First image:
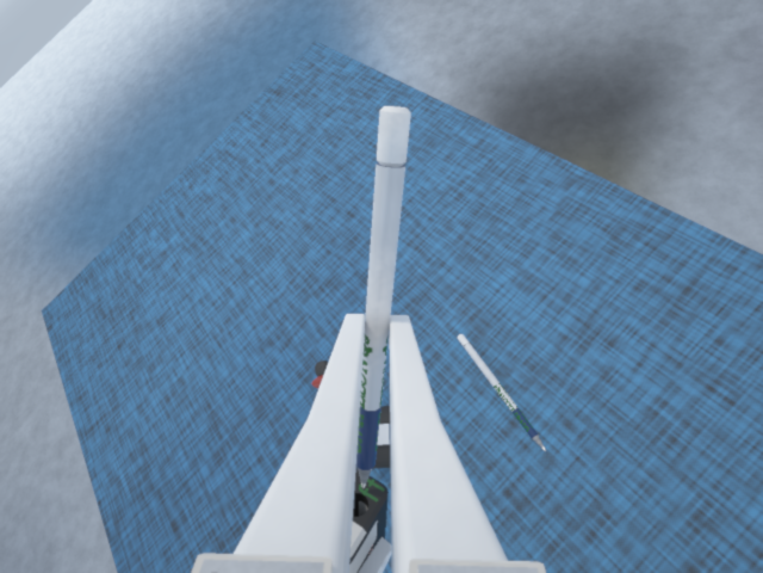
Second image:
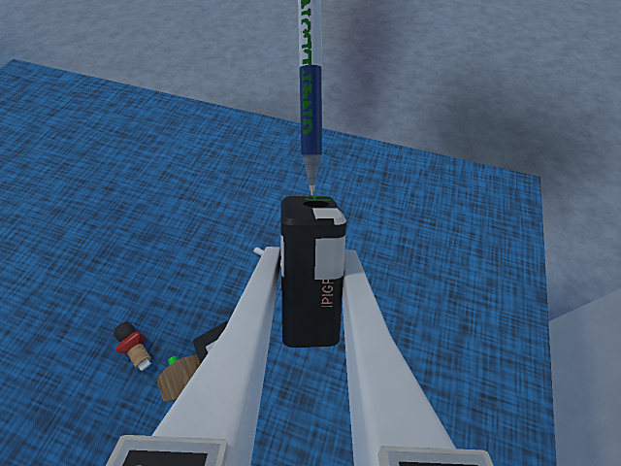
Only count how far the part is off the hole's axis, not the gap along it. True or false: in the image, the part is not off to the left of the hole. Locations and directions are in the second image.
False

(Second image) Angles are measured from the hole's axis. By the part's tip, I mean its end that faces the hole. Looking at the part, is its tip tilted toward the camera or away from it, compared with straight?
toward

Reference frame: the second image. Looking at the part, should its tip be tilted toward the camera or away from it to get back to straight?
away

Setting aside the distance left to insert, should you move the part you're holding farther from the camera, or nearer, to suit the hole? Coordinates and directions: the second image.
Nearer

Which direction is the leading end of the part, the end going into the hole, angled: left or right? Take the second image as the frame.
right

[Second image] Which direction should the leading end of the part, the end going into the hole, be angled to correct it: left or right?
left
